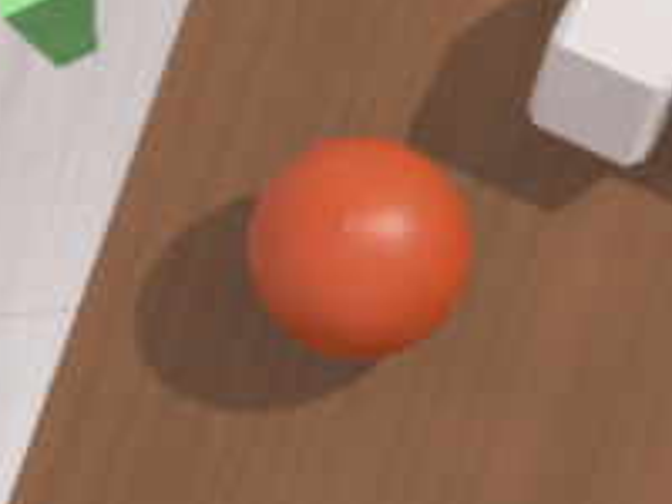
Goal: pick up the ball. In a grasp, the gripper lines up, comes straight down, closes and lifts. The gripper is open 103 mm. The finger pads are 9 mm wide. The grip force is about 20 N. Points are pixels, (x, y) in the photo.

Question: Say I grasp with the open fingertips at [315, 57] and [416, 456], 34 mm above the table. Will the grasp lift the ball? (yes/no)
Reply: yes
